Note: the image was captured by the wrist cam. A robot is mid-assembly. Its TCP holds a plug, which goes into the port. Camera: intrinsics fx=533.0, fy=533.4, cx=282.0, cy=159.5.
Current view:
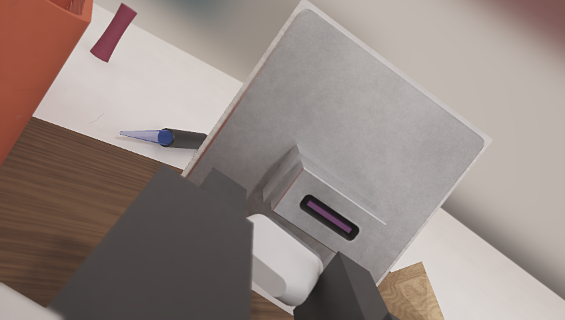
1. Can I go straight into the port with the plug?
No. Swing the plug's tail end 11° right and 15° away from the camera, pivoting on its tip. Move the plug 15 mm right and 3 mm towards the camera. Then push it straight in.
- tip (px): [290, 242]
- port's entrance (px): [329, 217]
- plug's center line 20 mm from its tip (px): [277, 252]
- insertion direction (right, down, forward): [-0.04, -0.21, 0.98]
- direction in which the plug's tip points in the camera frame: [0.21, 0.00, 0.98]
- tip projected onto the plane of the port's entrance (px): [289, 237]
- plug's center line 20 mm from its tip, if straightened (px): [294, 265]
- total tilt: 19°
